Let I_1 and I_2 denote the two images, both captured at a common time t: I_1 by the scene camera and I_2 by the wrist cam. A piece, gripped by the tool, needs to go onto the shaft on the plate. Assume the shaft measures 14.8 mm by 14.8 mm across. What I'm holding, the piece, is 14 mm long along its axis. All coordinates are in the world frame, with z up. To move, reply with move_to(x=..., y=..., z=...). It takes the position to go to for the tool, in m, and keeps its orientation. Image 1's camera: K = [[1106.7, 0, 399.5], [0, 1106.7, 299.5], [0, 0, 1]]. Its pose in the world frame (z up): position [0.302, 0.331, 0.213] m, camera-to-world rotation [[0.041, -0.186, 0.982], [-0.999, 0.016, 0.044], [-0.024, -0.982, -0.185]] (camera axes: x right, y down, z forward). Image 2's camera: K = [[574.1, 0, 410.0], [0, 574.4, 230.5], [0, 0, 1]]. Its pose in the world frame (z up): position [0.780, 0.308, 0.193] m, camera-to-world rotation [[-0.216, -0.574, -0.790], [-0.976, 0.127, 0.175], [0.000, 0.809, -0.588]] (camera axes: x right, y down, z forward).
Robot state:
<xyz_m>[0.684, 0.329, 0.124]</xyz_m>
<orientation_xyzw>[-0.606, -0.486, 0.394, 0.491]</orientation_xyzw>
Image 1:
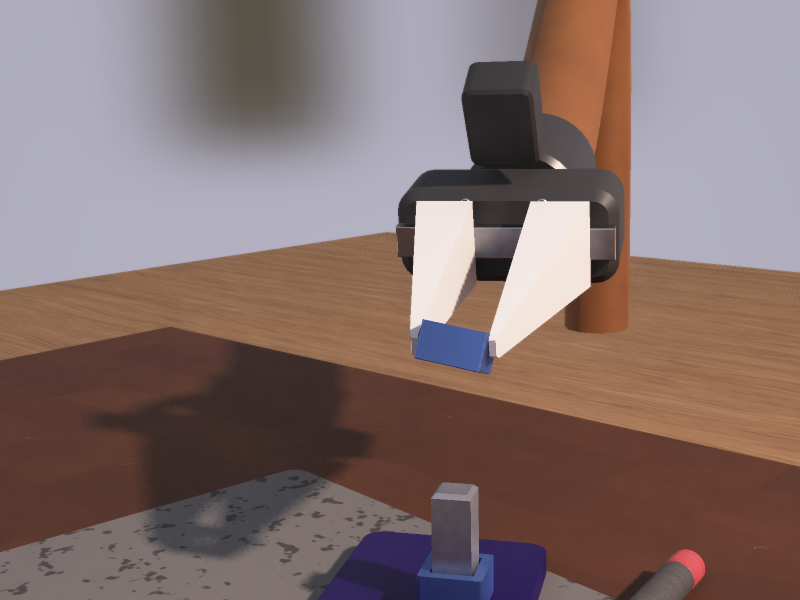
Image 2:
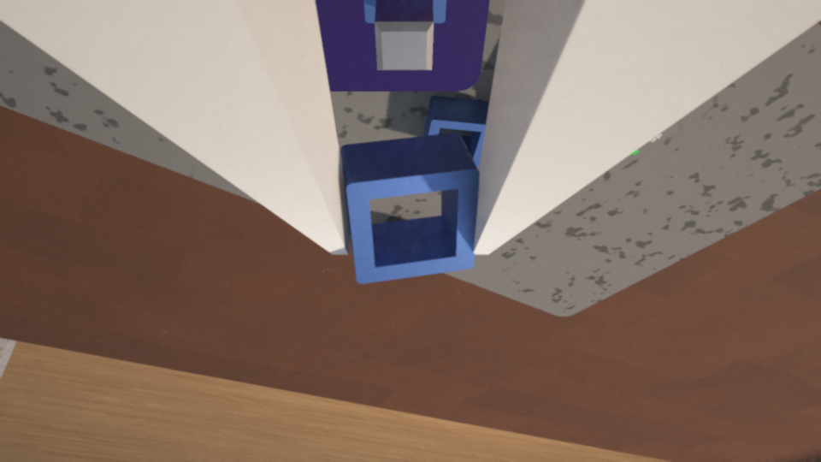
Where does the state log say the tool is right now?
[0.684, 0.329, 0.124]

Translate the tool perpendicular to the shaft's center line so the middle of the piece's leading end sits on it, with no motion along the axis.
move_to(x=0.684, y=0.329, z=0.124)

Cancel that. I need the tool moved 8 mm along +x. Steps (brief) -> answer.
Now at [0.684, 0.329, 0.124]
Move by [0.008, 0.000, 0.000]
x: 0.684 + 0.008 = 0.692
y: 0.329 + 0.000 = 0.329
z: 0.124 + 0.000 = 0.124
So: move_to(x=0.692, y=0.329, z=0.124)
